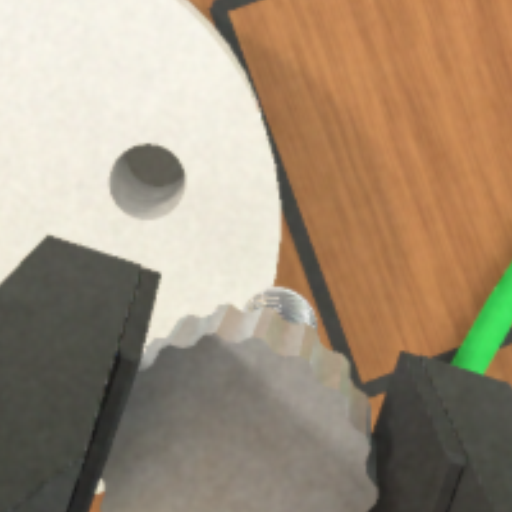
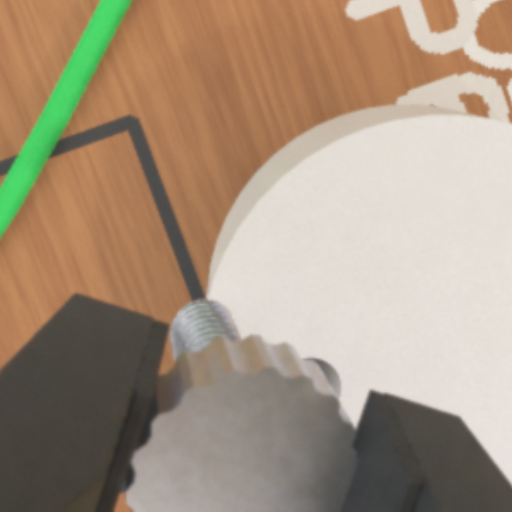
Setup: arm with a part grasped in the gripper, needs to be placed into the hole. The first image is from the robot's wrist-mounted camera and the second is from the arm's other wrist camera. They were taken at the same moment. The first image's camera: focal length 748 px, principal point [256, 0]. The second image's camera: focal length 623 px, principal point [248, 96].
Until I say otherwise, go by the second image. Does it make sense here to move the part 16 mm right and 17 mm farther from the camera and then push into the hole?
No. Swing the part's rear end 11° left and 3° closer to the camera, pivoting on its tip. Then make that move, and slide it straight in.
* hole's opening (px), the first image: [147, 182]
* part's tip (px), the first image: [279, 324]
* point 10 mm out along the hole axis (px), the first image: [139, 202]
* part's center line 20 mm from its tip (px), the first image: [254, 404]
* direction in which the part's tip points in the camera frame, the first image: [0.15, 0.03, 0.99]
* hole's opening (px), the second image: [310, 388]
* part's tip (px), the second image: [202, 328]
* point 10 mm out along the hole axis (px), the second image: [318, 422]
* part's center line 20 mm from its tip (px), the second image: [226, 407]
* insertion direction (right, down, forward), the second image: [-0.02, -0.06, 1.00]
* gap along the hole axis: 11 mm
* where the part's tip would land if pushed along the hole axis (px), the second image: [206, 300]
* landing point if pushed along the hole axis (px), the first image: [274, 290]
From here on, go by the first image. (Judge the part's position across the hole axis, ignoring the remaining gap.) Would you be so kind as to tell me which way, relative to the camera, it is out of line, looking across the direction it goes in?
Away from the camera
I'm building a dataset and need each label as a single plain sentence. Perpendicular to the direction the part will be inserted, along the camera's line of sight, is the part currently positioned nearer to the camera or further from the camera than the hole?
It is positioned further from the camera.
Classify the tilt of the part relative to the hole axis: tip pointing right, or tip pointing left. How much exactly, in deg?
11° right
